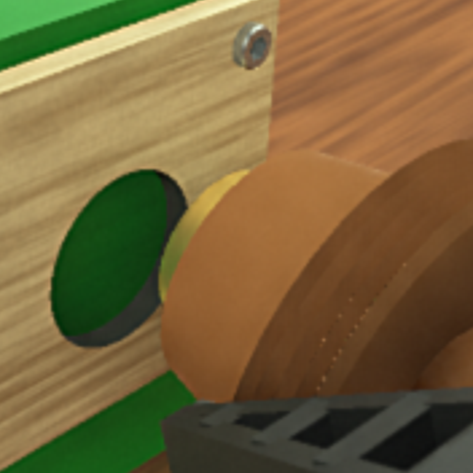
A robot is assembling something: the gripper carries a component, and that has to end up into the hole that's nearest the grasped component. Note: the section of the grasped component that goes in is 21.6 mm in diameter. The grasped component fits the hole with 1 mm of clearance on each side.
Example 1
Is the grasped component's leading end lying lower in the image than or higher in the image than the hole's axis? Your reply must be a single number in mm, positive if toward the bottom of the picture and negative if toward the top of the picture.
-7.2
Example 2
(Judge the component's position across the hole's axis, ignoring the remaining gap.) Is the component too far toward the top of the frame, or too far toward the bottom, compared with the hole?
Too far toward the top
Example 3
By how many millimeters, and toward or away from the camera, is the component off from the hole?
9.5 mm away from the camera.
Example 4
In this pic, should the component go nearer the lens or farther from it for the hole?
Nearer
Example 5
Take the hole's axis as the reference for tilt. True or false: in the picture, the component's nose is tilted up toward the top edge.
True
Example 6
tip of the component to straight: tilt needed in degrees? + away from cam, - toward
+2.8°
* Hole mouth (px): x=122, y=260
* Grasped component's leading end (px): x=217, y=244
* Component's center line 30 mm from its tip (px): x=405, y=367
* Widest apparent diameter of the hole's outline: 194 px
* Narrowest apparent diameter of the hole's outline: 117 px
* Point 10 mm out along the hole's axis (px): x=182, y=293
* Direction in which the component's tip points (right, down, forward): [-0.72, -0.50, 0.48]
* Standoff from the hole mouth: 4.7 mm
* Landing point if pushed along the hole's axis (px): x=189, y=230
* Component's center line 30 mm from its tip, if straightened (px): x=413, y=345
